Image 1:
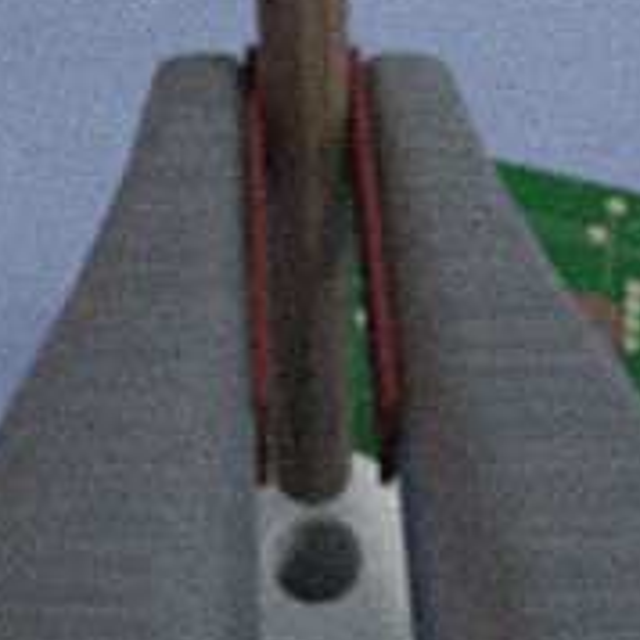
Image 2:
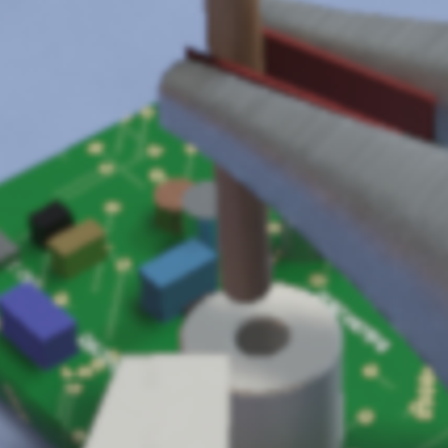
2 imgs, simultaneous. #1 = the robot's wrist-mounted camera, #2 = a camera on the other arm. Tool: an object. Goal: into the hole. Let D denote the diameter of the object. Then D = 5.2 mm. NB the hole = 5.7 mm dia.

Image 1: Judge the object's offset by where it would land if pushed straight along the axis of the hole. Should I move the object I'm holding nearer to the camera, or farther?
I should move it nearer.
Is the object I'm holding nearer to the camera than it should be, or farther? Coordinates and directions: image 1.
It's farther than it should be.
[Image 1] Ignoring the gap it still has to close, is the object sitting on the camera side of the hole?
No
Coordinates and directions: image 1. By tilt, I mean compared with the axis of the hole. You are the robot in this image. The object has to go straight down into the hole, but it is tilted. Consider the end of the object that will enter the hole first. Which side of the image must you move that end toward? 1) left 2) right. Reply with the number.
1
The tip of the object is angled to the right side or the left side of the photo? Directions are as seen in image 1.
It is angled to the right side.
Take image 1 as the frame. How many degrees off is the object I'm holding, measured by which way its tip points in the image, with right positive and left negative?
2°
